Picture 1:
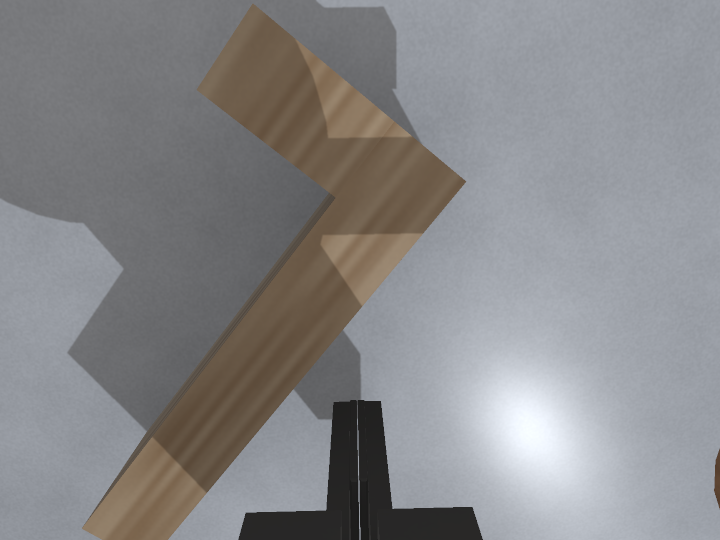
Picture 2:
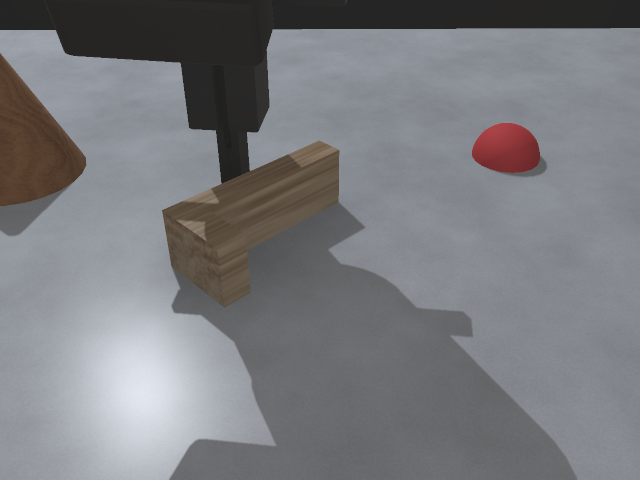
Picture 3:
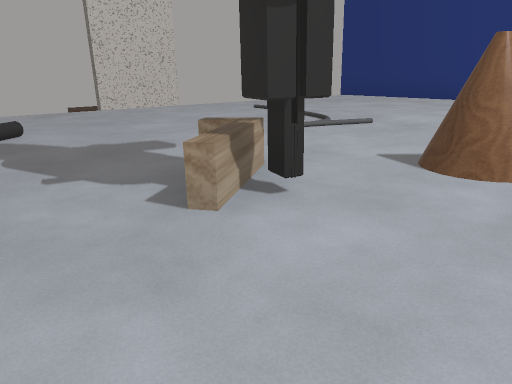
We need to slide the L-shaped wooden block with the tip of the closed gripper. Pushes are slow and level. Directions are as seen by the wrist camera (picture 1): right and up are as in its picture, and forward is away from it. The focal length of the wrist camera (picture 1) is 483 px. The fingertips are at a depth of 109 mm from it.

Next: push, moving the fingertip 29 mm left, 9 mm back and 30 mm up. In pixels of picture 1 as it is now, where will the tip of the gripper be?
[216, 304]

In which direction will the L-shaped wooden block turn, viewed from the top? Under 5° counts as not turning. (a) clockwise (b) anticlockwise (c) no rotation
a

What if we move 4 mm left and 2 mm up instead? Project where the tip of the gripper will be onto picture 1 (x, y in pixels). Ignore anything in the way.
[338, 424]

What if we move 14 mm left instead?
[294, 432]
